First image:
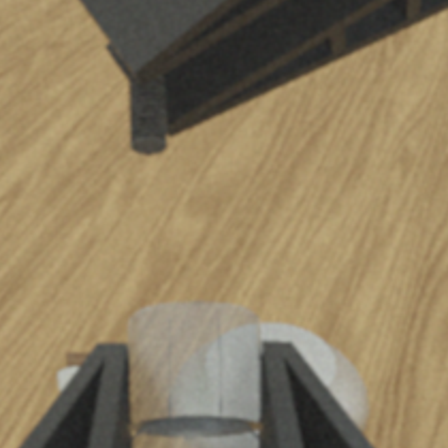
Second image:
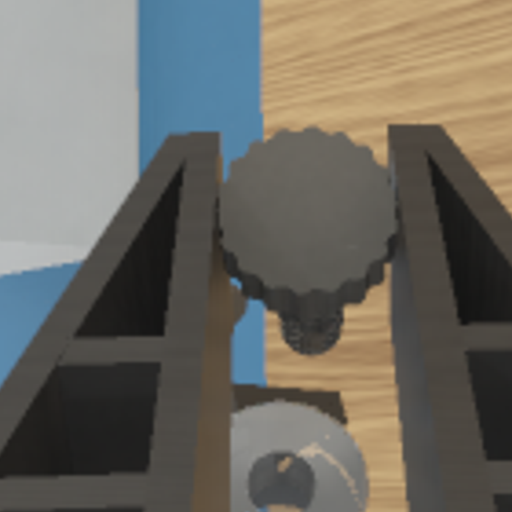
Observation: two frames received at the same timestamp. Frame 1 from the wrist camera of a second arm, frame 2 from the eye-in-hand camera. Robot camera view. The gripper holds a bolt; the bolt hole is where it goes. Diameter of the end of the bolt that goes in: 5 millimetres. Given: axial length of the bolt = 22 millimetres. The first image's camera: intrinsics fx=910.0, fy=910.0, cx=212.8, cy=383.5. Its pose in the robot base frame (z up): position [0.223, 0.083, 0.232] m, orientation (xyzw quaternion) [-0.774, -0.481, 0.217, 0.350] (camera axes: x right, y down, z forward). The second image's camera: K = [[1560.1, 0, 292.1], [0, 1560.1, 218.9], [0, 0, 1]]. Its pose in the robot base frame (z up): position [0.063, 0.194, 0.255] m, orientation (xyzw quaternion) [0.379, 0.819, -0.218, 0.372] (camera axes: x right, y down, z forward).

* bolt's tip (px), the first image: (148, 147)
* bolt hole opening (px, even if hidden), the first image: (194, 319)
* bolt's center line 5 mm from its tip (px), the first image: (147, 111)
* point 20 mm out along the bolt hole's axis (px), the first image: (192, 165)
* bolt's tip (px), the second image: (311, 327)
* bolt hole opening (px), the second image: (281, 484)
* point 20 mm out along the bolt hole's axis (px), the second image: (283, 421)
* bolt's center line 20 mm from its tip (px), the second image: (307, 219)
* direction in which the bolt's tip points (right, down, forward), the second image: [0.02, 0.42, 0.91]
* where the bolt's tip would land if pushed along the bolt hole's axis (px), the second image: (304, 416)
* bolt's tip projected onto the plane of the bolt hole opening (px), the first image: (148, 328)
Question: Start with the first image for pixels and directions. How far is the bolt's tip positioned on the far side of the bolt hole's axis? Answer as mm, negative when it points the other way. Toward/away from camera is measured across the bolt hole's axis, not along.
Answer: 3.7
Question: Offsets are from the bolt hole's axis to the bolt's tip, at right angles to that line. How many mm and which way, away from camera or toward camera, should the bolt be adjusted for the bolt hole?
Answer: 3.7 mm toward the camera.
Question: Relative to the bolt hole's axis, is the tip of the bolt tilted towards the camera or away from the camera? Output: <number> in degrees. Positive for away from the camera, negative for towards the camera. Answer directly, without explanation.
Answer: 2
